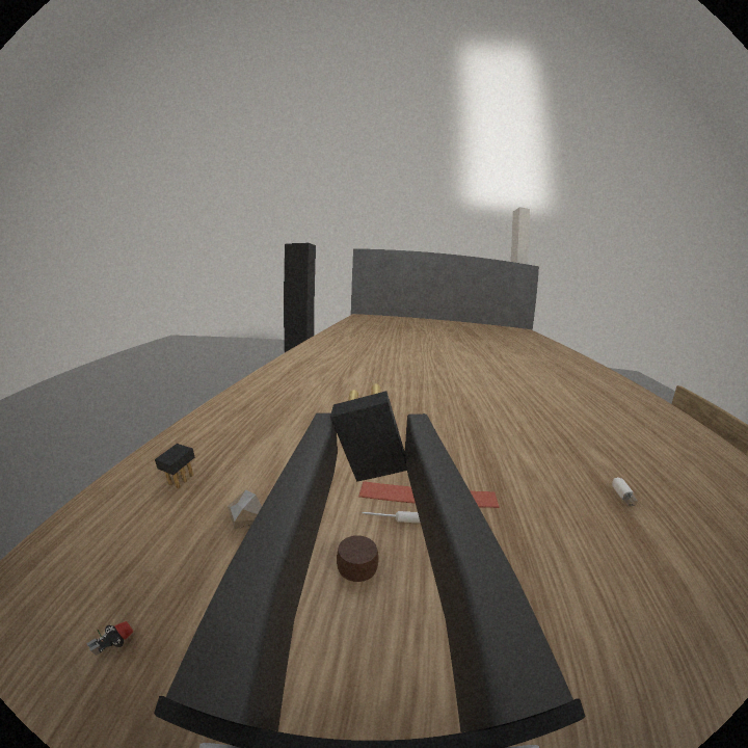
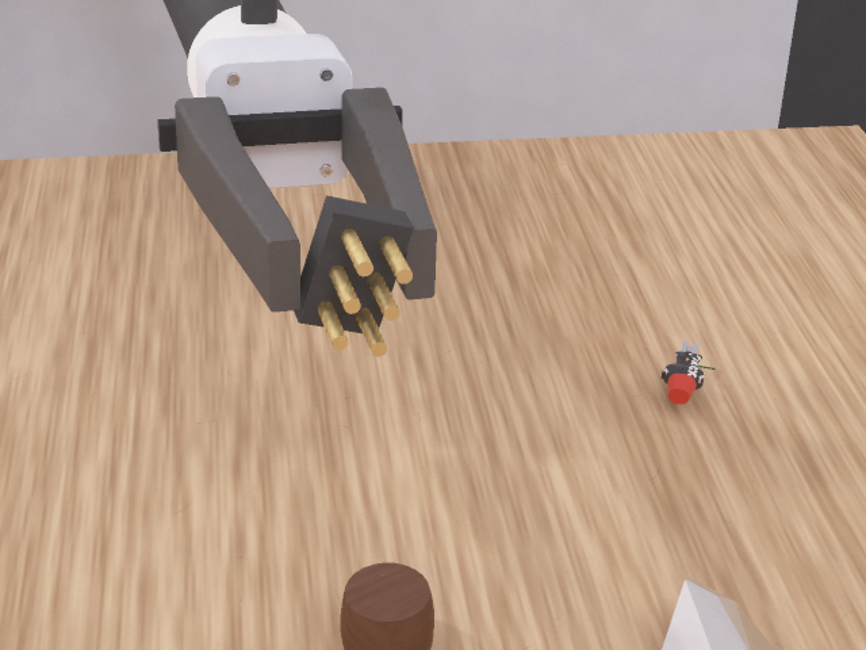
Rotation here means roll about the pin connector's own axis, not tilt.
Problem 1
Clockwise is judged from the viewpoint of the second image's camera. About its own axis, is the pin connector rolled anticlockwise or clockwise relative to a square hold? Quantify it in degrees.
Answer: 17° clockwise
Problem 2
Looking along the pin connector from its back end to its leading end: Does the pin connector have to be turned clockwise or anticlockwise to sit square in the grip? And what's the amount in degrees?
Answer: 17° clockwise
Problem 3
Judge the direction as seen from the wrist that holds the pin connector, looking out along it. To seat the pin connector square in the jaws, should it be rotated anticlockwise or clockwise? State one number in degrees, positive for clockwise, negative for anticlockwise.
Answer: +17
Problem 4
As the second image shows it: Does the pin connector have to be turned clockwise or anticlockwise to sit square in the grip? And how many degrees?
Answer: 17° anticlockwise
